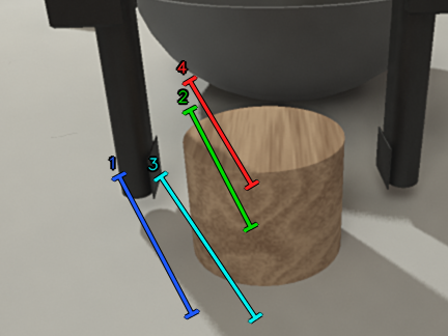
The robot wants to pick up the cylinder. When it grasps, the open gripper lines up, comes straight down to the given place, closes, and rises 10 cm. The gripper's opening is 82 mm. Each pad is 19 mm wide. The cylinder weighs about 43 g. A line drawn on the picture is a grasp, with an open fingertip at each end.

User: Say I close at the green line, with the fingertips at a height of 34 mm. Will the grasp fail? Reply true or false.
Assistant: false
